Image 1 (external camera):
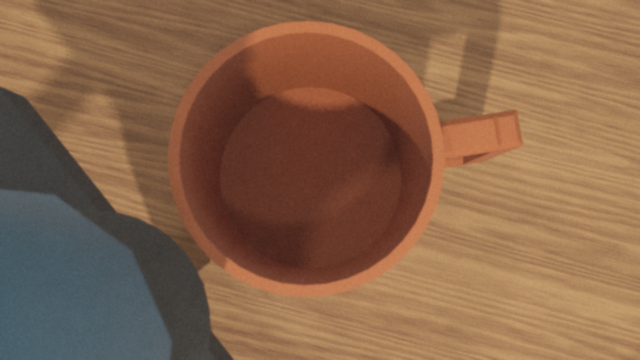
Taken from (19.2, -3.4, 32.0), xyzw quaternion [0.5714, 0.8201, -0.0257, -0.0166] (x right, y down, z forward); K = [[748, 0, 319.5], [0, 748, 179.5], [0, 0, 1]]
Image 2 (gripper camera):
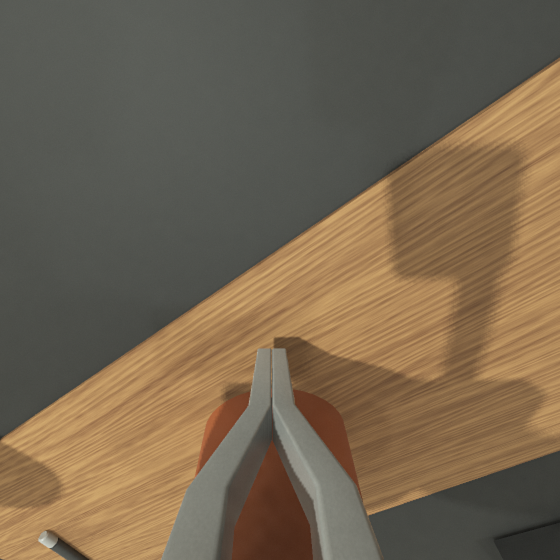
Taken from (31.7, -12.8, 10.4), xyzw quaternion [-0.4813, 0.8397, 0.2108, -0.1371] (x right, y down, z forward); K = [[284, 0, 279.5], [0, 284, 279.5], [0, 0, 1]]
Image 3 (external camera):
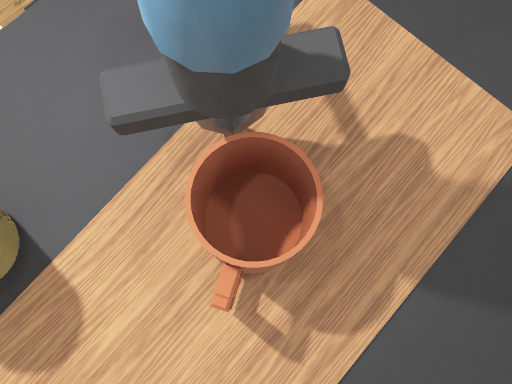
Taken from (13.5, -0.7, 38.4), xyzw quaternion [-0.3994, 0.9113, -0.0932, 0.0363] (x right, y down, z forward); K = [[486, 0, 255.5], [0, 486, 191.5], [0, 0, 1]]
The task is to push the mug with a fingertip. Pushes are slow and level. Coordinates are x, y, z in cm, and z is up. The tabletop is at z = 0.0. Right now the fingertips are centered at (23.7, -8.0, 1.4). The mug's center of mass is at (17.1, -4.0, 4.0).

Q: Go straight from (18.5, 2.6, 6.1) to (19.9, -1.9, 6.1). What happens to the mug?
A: It slides, and turns clockwise by about 25° (seen from above).
